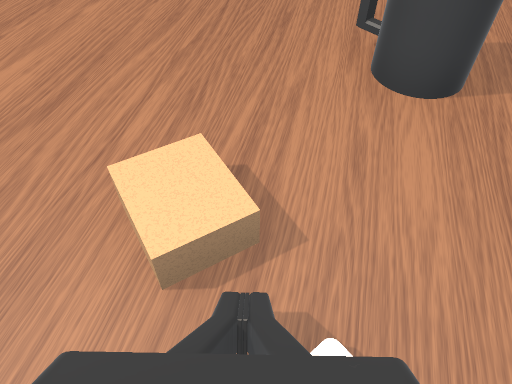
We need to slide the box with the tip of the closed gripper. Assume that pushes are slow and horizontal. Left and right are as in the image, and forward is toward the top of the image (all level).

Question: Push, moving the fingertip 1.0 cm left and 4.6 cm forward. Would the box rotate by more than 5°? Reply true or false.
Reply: true
